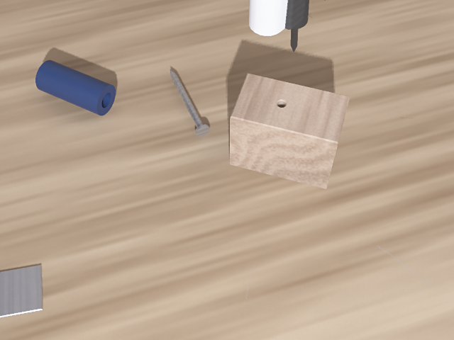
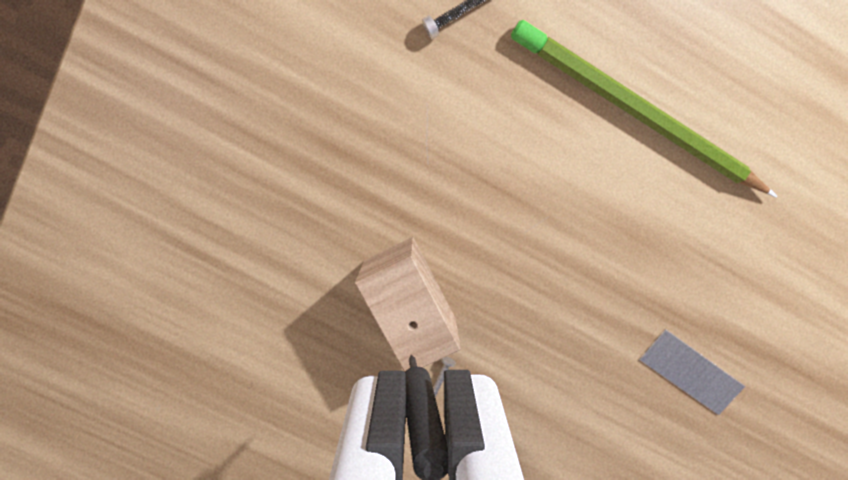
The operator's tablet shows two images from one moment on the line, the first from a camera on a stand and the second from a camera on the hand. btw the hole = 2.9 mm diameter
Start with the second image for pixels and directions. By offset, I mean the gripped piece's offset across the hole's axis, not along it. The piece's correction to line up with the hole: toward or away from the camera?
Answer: Away
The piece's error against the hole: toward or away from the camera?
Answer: Toward
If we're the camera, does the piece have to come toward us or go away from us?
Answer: away from us
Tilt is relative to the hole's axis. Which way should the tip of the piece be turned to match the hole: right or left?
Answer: Right
